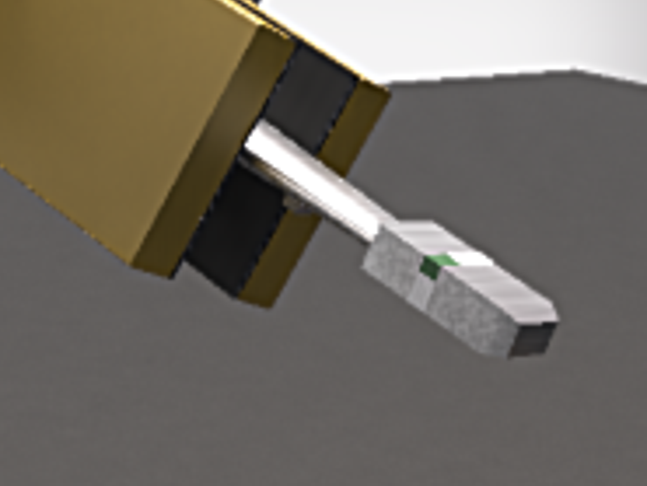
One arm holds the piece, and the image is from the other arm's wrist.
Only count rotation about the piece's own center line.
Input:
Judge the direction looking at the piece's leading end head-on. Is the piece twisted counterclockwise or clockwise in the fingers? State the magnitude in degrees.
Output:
15 degrees counterclockwise

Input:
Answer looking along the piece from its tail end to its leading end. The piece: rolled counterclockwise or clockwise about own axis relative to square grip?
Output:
Clockwise
